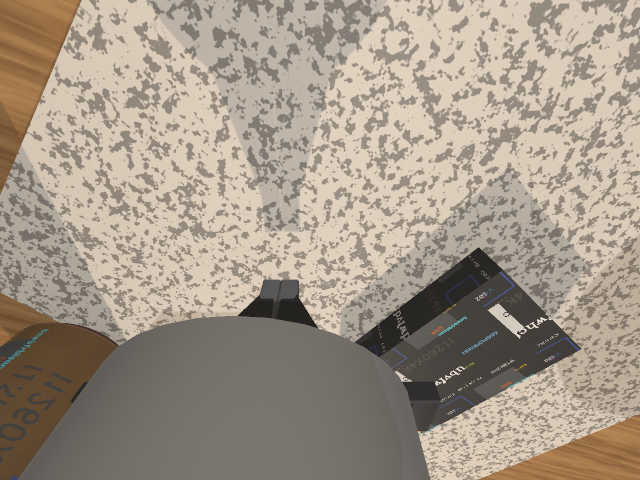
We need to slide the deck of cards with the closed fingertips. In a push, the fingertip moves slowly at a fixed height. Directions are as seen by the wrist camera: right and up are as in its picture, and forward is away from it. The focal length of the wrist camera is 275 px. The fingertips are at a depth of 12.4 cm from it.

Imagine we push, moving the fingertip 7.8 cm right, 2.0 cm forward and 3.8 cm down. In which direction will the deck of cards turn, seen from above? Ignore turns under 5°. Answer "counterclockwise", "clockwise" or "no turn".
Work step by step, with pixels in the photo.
The push goes from (281, 286) to (436, 353).
In the photo, it goes mostly right.
The center of mass is at (447, 352). Projected to the push's height, it's at (450, 358).
The push's line passes through the center of mass.
Pushing right, through the center of mass, slides it with almost no turn.
Answer: no turn
